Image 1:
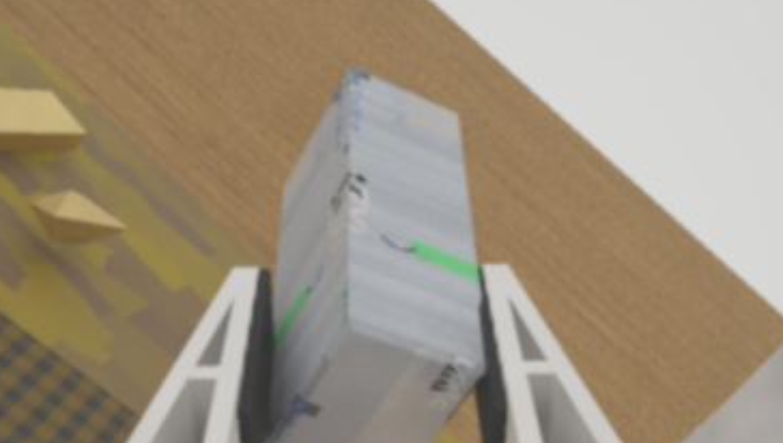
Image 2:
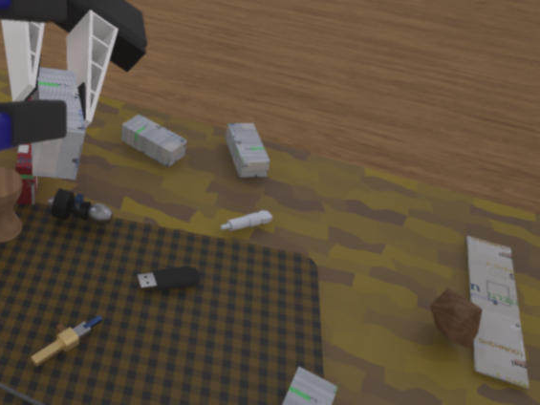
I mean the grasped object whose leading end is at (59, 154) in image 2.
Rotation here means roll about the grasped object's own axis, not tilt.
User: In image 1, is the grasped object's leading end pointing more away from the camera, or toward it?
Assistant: Away
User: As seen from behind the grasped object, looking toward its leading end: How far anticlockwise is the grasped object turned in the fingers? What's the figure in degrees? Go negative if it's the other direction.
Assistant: -27
